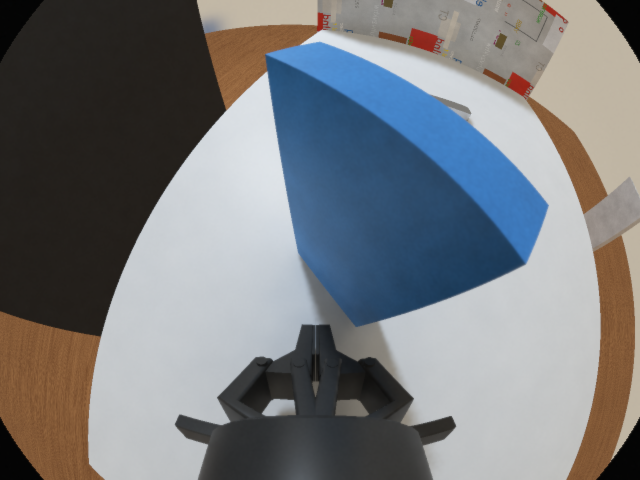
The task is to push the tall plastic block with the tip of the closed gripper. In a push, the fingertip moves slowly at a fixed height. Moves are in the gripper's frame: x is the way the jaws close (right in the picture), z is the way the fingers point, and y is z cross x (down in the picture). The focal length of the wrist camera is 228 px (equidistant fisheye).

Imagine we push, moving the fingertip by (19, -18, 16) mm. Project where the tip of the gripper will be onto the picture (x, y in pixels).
(350, 295)

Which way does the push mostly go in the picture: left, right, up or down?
up

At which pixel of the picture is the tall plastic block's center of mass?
(348, 243)

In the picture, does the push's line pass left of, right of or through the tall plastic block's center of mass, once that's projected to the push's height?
Right of it

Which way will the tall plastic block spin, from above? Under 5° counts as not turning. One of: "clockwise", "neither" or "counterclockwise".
counterclockwise

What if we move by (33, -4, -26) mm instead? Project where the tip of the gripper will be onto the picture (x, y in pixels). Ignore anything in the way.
(389, 367)
